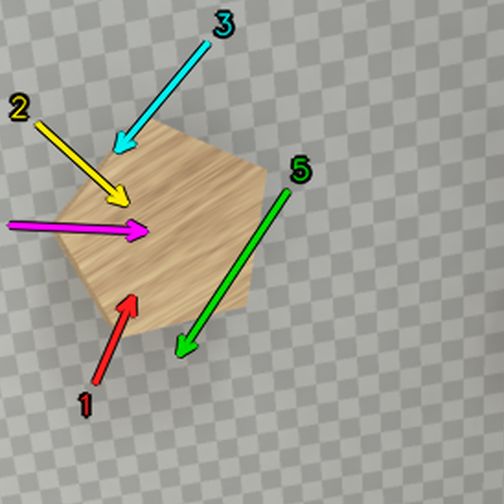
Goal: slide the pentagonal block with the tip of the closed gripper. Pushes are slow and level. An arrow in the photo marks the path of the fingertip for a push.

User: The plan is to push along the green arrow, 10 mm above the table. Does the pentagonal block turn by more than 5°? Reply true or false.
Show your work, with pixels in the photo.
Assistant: The push goes from (287, 191) to (179, 353).
In the photo, it goes mostly down.
The center of mass is at (155, 233). Projected to the push's height, it's at (149, 233).
The push's line passes right of the center of mass.
Pushing down, right of the center of mass, turns it clockwise.
Answer: true
